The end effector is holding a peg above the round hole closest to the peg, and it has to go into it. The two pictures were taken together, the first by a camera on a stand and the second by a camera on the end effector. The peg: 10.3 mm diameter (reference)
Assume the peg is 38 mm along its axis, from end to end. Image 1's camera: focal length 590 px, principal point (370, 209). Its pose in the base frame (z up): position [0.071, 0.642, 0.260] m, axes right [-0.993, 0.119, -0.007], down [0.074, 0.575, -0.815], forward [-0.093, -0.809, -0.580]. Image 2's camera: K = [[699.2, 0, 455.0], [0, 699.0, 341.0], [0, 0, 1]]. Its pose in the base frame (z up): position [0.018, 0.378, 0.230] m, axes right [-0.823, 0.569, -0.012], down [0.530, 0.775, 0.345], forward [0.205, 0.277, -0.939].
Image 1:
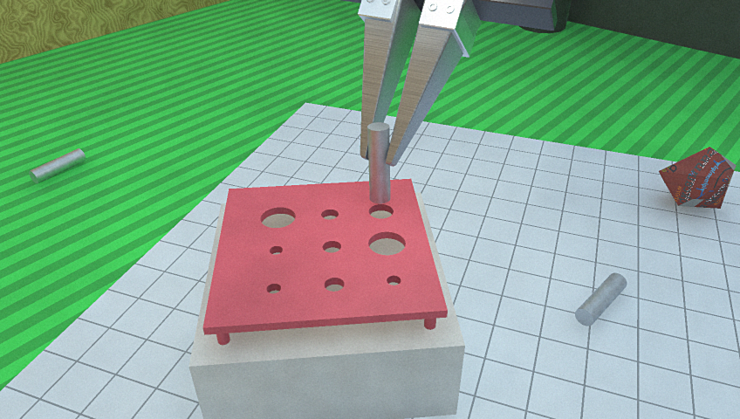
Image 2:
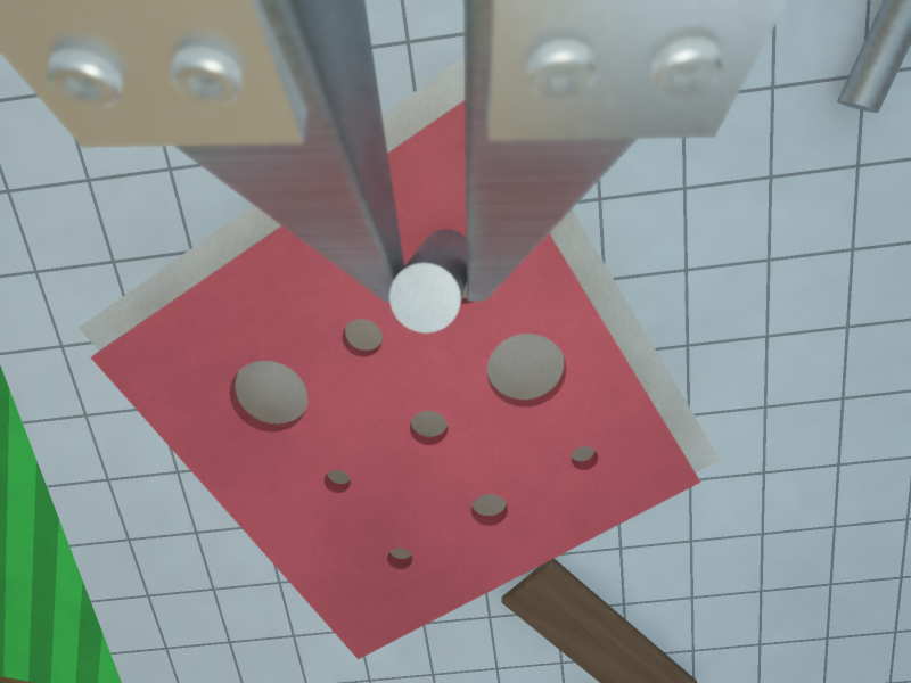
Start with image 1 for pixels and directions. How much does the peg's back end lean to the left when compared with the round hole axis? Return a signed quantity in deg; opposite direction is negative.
1.3

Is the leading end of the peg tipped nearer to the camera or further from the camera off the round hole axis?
Nearer

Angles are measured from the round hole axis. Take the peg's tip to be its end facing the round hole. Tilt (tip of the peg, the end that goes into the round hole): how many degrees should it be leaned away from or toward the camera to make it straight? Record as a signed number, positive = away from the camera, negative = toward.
5.0°

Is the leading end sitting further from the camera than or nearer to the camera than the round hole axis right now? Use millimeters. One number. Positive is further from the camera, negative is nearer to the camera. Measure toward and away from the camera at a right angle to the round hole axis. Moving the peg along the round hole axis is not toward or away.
6

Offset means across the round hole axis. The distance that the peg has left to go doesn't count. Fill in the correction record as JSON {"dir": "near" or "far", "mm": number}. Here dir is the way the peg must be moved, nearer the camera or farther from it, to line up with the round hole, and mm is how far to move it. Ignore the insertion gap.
{"dir": "near", "mm": 6}
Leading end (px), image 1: (380, 198)
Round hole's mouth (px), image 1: (381, 211)
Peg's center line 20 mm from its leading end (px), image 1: (379, 162)
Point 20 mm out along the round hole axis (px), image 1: (381, 176)
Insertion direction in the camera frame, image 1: [0.01, 0.81, 0.58]
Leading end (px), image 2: (446, 255)
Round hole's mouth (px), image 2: (462, 275)
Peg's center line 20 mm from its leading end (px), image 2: (437, 274)
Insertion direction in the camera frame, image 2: [0.01, -0.34, 0.94]
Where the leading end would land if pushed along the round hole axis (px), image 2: (447, 251)
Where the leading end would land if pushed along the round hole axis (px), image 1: (380, 204)

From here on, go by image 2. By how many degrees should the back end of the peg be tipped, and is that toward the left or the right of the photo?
3.4°, toward the right.

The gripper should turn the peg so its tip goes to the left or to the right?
So the tip goes to the left.
